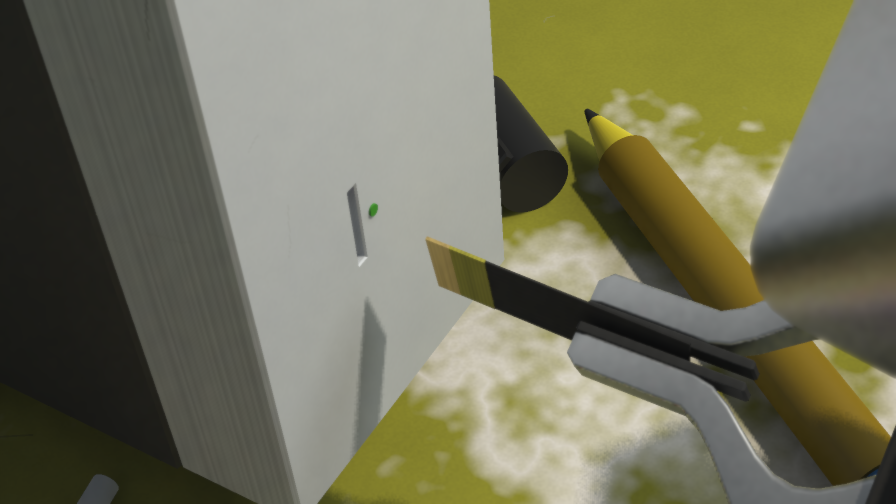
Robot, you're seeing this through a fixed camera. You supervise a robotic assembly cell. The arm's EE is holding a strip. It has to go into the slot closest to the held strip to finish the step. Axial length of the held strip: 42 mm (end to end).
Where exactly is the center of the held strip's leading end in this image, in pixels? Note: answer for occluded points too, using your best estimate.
x=433, y=261
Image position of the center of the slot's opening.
x=357, y=226
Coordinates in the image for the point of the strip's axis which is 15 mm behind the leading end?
x=520, y=297
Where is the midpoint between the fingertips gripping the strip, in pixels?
x=586, y=320
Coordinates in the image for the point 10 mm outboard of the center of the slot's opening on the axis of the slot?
x=415, y=247
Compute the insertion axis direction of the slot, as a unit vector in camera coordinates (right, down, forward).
[-0.86, -0.32, 0.41]
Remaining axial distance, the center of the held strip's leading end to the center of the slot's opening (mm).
9.1 mm
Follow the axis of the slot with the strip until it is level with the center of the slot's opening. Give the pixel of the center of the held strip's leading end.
x=382, y=242
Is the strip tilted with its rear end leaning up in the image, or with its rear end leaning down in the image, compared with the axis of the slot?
down
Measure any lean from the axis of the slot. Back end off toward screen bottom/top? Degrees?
Toward screen bottom, 2°
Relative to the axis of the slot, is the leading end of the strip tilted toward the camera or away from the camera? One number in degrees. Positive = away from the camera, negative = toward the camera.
-2
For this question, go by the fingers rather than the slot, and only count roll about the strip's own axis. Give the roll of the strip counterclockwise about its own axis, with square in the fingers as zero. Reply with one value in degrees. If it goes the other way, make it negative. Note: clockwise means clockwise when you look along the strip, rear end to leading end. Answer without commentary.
-15
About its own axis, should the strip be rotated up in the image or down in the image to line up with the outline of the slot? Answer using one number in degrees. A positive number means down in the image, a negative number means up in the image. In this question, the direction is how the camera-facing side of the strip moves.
-13
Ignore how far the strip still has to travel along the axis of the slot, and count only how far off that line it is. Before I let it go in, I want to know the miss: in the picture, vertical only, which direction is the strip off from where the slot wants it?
Down
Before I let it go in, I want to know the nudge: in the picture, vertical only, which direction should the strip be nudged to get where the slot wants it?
Up
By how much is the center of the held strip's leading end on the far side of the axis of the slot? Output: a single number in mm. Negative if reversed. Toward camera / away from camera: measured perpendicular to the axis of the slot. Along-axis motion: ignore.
+9.7
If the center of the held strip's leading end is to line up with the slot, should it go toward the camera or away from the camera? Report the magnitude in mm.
9.7 mm toward
